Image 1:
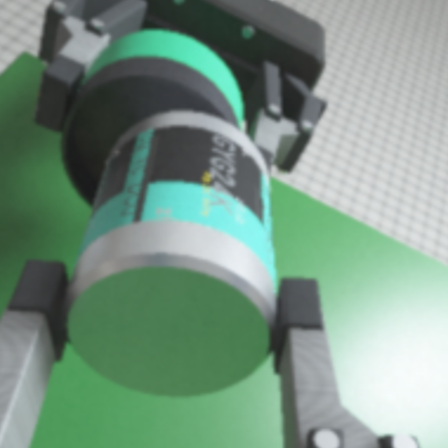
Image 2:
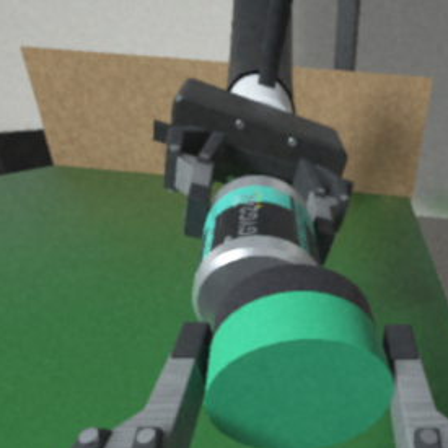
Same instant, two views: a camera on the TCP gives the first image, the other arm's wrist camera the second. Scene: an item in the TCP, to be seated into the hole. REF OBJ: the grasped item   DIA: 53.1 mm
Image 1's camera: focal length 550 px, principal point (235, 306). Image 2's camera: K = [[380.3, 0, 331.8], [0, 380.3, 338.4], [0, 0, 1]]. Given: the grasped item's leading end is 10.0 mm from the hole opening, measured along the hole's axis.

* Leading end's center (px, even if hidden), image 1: (188, 184)
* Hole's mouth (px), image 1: (152, 164)
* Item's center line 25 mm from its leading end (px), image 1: (182, 232)
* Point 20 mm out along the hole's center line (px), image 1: (144, 198)
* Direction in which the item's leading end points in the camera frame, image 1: [0.01, -0.72, 0.69]
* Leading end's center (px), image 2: (261, 308)
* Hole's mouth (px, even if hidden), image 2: (295, 329)
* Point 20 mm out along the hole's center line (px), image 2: (292, 297)
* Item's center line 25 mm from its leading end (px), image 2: (261, 271)
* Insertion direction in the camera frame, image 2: [0.14, 0.70, -0.70]
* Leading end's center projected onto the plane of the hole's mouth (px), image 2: (261, 324)
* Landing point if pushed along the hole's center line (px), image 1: (190, 168)
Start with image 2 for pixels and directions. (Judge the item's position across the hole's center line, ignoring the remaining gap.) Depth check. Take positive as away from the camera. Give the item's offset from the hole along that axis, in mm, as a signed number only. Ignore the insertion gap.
-3.4
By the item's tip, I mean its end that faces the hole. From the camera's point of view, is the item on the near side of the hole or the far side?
The near side.
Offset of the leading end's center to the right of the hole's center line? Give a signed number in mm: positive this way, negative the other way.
-12.7
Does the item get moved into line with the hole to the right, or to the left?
right
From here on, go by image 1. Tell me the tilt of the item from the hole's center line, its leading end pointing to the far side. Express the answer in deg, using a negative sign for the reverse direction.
0
